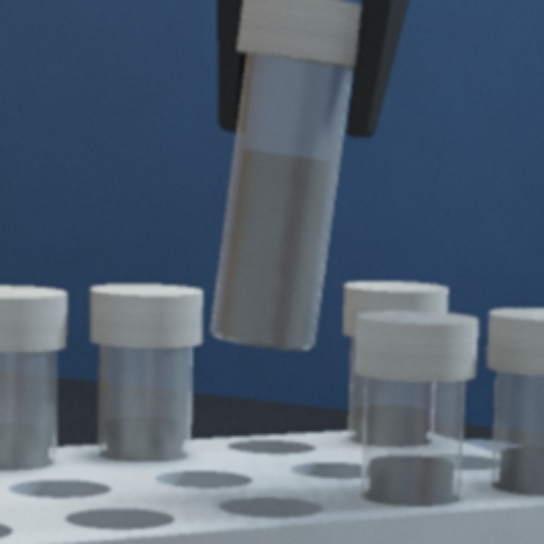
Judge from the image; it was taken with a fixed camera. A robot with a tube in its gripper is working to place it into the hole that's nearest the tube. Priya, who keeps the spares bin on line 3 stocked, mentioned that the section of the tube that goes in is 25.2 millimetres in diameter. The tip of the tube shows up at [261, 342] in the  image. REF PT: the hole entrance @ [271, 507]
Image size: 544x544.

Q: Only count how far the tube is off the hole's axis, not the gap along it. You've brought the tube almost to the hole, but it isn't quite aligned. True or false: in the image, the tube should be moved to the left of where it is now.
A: False

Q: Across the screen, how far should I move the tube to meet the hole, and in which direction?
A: 3 mm to the right

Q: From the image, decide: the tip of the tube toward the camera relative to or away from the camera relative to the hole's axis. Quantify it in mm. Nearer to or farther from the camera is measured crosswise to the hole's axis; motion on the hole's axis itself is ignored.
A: Unclear from this view: somewhere between 2 mm away and 13 mm away. I'd look again from closer, or from another side.

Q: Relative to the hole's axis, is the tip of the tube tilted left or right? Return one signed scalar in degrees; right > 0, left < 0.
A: -6

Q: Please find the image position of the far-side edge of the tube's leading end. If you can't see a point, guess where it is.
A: [262, 337]

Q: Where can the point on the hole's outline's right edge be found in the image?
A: [323, 508]

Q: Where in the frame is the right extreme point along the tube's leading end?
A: [307, 348]

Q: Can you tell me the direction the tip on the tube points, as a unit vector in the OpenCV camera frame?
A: [-0.14, 0.98, 0.15]

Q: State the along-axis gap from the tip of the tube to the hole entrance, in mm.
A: 40

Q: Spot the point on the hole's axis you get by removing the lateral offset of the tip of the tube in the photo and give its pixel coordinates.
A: [275, 345]

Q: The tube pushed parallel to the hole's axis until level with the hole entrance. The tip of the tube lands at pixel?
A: [258, 501]

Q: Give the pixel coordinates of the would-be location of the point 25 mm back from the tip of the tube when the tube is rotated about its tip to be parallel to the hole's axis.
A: [264, 239]
